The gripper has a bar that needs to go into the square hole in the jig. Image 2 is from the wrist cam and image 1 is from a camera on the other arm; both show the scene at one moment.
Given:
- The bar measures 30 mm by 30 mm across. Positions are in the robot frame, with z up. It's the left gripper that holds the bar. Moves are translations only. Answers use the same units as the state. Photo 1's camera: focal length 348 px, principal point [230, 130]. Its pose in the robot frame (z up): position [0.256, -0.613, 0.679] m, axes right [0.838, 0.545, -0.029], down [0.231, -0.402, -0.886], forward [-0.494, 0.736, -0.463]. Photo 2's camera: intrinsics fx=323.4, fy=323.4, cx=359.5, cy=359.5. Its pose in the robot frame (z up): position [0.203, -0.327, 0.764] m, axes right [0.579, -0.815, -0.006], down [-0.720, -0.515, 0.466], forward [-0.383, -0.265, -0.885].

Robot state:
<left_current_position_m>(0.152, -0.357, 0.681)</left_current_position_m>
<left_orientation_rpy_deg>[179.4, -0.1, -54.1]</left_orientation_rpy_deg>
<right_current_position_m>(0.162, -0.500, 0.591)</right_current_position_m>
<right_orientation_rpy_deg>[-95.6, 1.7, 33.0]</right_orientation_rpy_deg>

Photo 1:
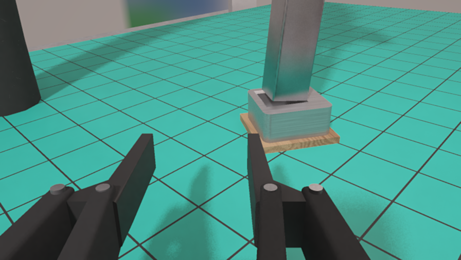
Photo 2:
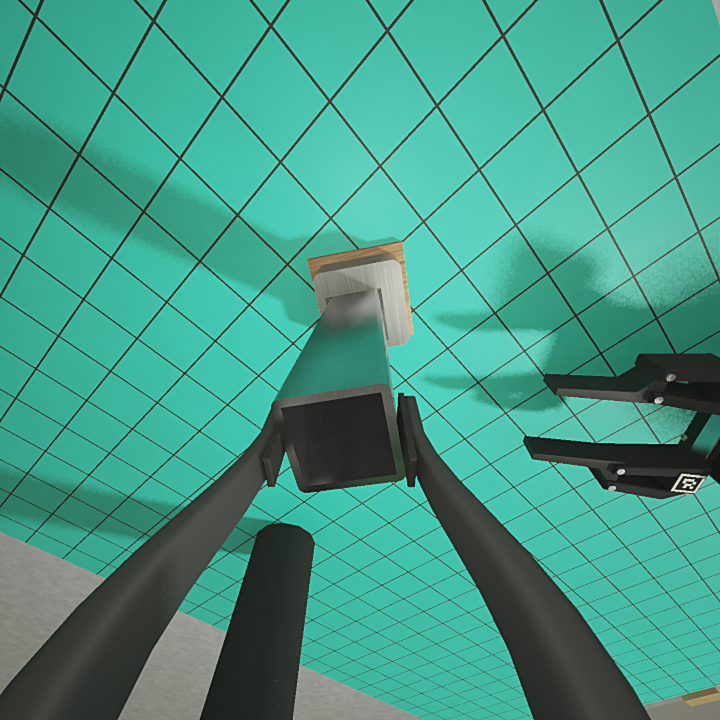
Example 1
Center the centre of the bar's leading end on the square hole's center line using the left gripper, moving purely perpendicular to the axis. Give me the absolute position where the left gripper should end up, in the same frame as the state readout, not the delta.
(0.149, -0.358, 0.681)
